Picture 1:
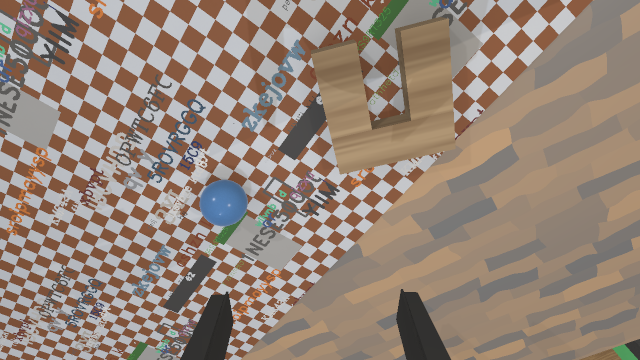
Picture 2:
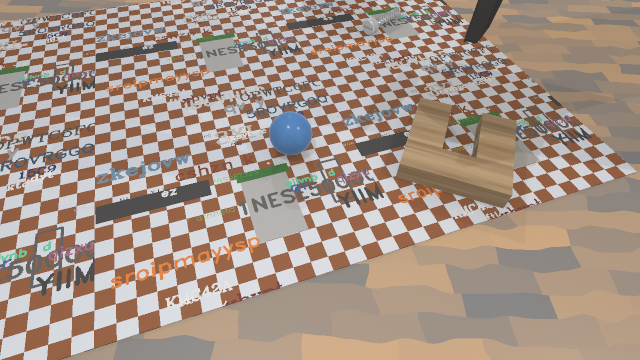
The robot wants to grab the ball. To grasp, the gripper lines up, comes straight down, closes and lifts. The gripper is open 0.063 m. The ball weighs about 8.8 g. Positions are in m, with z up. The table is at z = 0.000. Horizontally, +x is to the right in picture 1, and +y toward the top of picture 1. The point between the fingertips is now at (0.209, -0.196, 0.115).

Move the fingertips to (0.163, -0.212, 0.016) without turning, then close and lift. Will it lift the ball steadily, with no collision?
Yes.

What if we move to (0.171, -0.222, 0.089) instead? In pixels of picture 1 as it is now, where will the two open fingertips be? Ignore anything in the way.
(169, 302) and (301, 300)

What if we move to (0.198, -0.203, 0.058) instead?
(235, 230) and (353, 229)

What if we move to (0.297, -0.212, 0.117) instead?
(457, 337) and (614, 335)

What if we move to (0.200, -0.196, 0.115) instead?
(207, 308) and (375, 306)
